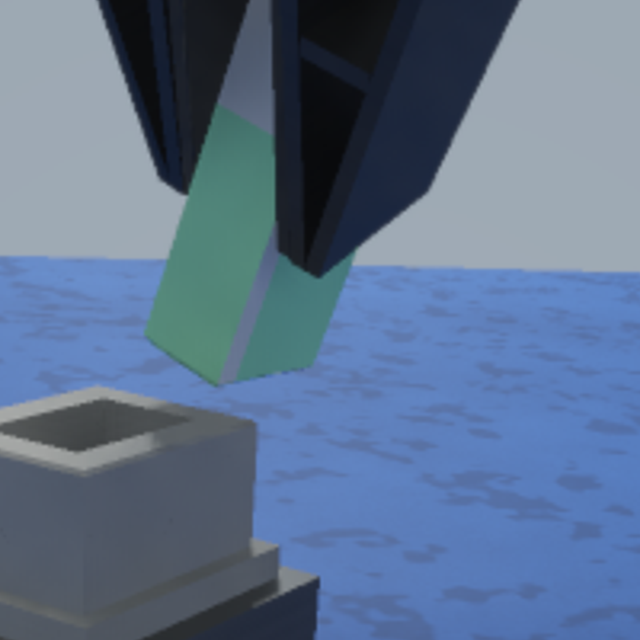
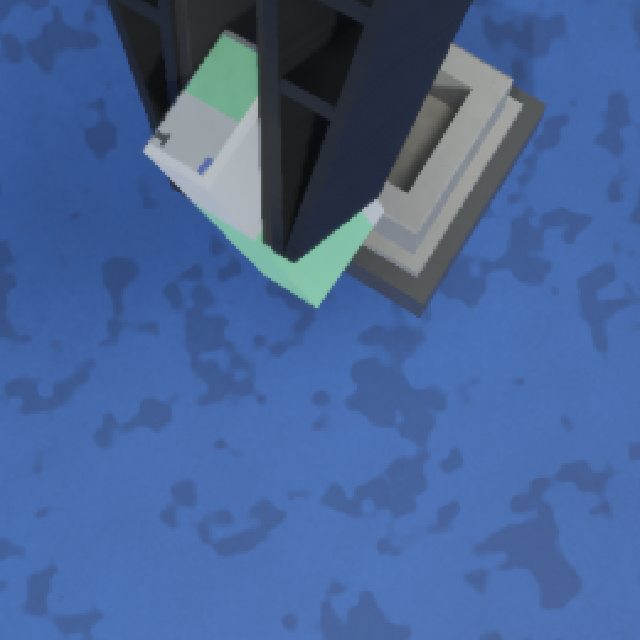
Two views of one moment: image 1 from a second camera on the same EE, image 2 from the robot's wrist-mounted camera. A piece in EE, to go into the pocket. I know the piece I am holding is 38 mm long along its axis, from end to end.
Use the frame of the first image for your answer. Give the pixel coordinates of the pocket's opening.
(91, 423)

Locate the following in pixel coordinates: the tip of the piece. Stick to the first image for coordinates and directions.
(227, 358)

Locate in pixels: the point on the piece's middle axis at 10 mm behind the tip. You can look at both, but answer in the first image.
(260, 265)

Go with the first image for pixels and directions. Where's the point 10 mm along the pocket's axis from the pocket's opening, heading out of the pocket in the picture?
(93, 309)

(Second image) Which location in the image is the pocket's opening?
(406, 120)

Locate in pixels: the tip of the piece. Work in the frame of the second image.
(324, 245)

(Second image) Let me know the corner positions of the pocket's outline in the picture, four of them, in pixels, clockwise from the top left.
(404, 47), (472, 88), (407, 193), (340, 152)

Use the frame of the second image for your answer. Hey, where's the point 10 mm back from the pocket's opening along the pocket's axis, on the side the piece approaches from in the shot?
(408, 94)

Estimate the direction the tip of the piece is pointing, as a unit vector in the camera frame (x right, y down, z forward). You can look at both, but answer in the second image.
[0.33, 0.16, 0.93]

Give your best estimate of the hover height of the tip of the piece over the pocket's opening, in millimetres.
3

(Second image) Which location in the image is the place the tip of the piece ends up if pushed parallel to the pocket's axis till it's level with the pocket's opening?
(325, 250)

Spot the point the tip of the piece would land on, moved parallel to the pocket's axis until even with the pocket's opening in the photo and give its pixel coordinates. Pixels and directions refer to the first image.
(226, 388)

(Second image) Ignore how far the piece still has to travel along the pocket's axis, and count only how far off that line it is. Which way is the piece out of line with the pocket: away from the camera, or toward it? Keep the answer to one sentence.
It is out of line toward the camera.

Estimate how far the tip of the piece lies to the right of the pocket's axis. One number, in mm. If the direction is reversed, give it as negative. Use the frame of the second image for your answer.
-11

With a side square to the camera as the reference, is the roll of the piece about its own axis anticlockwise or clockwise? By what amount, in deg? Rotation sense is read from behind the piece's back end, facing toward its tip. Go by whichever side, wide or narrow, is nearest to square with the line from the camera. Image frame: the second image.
18° anticlockwise

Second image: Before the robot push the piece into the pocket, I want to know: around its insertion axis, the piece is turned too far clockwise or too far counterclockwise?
Too far clockwise

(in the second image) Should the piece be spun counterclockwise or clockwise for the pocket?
Counterclockwise

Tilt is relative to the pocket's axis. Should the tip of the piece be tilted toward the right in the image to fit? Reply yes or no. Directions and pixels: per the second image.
no

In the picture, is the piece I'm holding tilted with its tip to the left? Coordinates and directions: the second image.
No

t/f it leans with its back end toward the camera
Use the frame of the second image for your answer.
false

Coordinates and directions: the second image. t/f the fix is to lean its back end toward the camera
true

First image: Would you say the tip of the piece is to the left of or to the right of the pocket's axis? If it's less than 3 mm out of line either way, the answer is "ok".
Right
